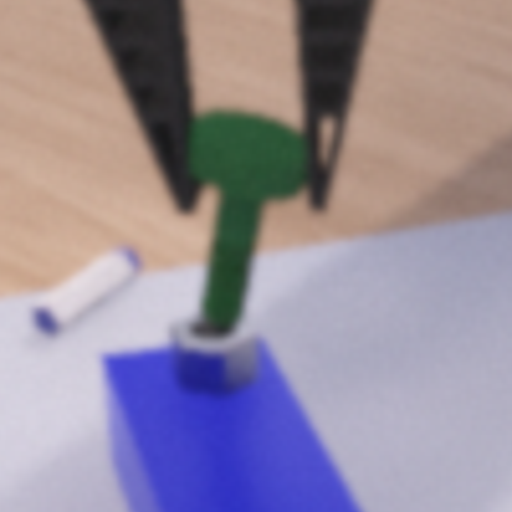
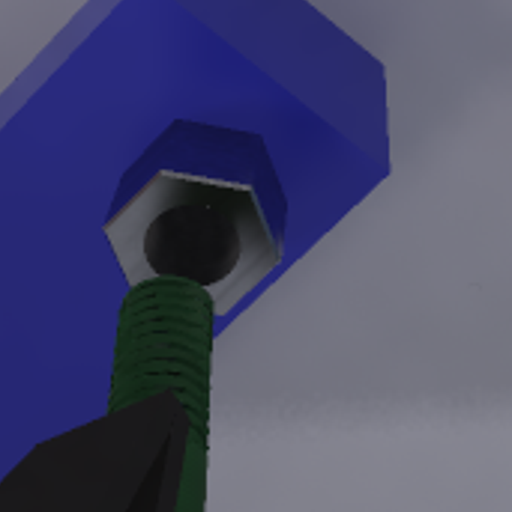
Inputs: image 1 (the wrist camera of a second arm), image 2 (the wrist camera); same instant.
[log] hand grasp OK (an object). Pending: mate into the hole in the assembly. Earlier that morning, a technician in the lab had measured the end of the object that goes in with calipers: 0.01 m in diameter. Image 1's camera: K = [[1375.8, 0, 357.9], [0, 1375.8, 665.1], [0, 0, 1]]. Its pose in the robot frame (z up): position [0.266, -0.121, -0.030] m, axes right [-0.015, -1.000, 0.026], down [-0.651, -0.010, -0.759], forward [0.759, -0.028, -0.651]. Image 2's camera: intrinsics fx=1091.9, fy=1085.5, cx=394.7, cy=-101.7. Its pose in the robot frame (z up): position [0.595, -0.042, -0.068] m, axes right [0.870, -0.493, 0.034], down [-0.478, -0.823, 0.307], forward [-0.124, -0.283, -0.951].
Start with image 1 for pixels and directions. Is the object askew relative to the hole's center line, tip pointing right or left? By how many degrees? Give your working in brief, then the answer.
Tip at (221, 314)
30 mm back along its center line: (245, 180)
If it were straight, that would be at (215, 175)
The difference has a component of 29.7 px right
At about 5.03 px/mm, that's 29.7 / 5.03 = 5.9 mm
Its rear end leans asin(5.9 / 30) = 11° that way, so its tip points left
So: Left, 11 degrees

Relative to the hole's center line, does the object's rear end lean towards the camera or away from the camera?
Towards

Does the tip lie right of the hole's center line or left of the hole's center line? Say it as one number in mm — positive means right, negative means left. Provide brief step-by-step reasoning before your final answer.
Tip at (221, 314), hole at (213, 329)
Gap along the axis ≈ 5.2 mm
Pushed straight in, it lands at (222, 337)
Its miss has a component of 8.6 px right
Scale that way ≈ 4.62 px/mm
Offset = 8.6 / 4.62 = 1.9 mm
So: +1.9

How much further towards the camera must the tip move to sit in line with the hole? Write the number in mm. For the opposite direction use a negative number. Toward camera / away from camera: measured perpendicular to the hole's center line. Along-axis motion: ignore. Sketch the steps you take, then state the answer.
Image 1: tip at (221, 314), hole at (213, 329)
Image 2: tip at (167, 306), hole at (192, 246)
Let g be the gap along the axis, d the offset away from image 1's camera, and s the offset to the right in image 1
s ≈ 1.9 mm
In image 1 it looks 2.9 mm out along the axis: 0.89 g + 0.45 d = 2.9
In image 2 it looks 6.4 mm out along the axis: 0.59 g - 0.6 d + 0.53 s = 6.4
Solving: g = 5.2 mm, d = -3.9 mm
So: -3.9

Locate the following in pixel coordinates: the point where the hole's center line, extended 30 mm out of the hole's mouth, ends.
(206, 194)

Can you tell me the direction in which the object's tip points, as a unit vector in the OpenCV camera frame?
[-0.23, 0.73, 0.65]

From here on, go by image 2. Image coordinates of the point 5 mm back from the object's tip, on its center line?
(164, 345)

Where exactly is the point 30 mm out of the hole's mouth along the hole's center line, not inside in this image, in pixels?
(140, 464)

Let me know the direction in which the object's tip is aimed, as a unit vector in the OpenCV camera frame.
[-0.11, -0.48, 0.87]

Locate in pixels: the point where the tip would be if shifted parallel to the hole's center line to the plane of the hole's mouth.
(175, 275)
